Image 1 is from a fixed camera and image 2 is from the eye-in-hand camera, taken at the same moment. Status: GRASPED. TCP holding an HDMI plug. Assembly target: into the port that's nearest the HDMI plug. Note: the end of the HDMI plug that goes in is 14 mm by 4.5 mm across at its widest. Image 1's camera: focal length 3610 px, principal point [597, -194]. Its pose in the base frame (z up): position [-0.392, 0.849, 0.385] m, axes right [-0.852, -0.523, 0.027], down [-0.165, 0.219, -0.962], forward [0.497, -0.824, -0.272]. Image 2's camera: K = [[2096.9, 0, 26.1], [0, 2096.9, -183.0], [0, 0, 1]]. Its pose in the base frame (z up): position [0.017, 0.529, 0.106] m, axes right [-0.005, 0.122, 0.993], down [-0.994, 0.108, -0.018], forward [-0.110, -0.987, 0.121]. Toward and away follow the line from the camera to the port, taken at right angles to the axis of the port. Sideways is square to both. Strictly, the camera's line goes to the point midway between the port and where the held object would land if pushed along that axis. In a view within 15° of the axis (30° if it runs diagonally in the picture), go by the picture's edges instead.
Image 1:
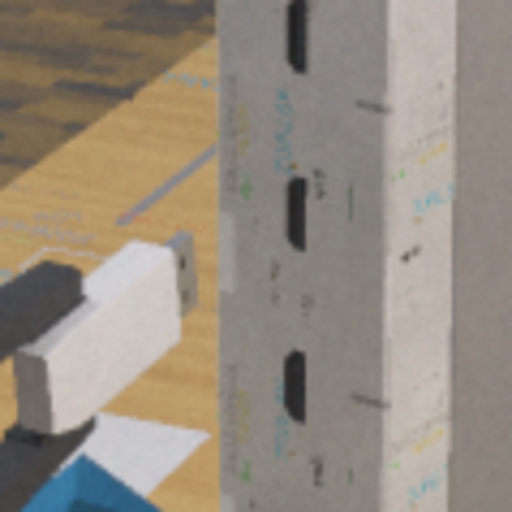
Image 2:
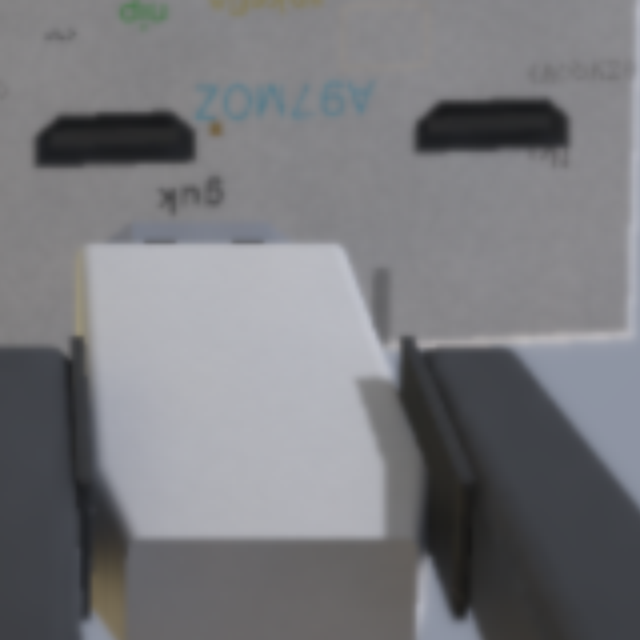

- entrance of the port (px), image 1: [295, 213]
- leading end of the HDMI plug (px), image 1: [186, 266]
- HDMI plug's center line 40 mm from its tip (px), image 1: [53, 375]
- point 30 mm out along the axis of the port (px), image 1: [194, 266]
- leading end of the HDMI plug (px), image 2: [198, 250]
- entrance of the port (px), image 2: [115, 139]
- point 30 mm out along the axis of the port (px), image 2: [183, 246]
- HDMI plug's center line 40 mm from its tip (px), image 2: [259, 543]
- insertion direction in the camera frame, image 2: [-0.12, -0.11, 0.99]
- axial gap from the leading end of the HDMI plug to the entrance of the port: 31.9 mm
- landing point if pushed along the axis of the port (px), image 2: [124, 135]
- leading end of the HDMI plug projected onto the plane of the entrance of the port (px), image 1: [294, 208]
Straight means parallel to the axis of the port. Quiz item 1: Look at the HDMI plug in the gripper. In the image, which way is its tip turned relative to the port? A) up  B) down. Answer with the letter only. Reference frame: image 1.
A
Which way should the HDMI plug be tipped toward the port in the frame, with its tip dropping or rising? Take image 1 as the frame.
dropping
